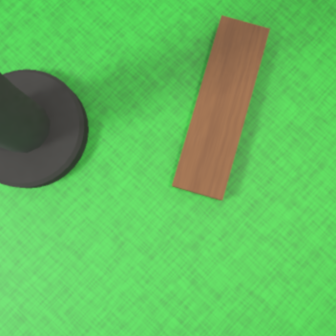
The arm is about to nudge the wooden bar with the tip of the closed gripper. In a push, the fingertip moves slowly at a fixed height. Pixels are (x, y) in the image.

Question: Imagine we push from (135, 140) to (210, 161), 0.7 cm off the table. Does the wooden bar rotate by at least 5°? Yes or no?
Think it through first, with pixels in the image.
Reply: In the image, it goes mostly right.
The center of mass is at (221, 108).
The push's line passes below the center of mass.
Pushing right, below the center of mass, turns it counterclockwise.
Answer: Yes
